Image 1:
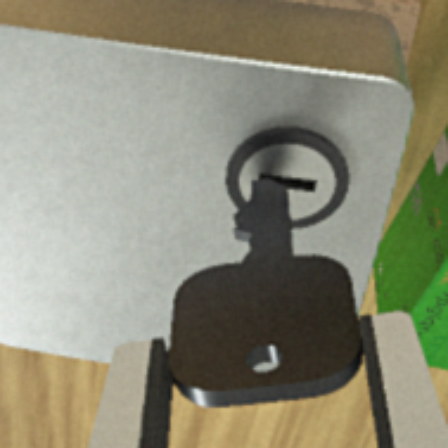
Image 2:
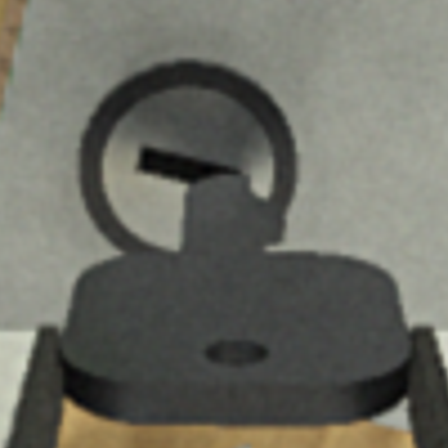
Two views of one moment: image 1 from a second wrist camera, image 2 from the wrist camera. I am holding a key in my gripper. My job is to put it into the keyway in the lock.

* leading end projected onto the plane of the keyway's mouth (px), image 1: (260, 179)
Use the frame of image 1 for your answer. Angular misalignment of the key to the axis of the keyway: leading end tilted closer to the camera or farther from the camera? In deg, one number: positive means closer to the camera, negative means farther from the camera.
-2
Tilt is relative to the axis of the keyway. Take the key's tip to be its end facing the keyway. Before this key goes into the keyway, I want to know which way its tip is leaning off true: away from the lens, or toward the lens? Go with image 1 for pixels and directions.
Away from the lens
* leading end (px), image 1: (260, 184)
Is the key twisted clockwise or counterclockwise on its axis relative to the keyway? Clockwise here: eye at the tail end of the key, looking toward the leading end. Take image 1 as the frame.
counterclockwise
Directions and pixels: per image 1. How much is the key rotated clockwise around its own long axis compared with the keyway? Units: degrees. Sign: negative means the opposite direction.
-16
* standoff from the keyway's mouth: 1.2 mm
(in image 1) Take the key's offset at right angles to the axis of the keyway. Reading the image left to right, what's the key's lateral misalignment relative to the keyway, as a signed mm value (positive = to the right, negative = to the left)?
-3.9 mm
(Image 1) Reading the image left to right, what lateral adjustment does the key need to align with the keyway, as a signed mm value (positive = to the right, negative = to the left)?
+3.9 mm
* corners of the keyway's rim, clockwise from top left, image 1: (259, 172), (317, 179), (314, 192), (257, 185)
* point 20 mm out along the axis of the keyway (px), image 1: (285, 275)
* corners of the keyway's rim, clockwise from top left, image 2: (141, 144), (242, 169), (234, 196), (134, 171)
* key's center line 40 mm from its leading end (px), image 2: (236, 401)
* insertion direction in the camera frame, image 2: [-0.03, -0.40, 0.92]
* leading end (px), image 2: (235, 185)
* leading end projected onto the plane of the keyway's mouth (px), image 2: (234, 181)
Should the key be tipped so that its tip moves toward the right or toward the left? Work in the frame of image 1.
Its tip should move toward the right.
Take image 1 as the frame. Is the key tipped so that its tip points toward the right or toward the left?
Its tip points toward the left.
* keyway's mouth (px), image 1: (287, 182)
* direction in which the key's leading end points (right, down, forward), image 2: [0.03, -0.43, 0.90]
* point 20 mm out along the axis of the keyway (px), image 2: (197, 249)
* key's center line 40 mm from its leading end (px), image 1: (266, 391)
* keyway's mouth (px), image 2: (188, 170)
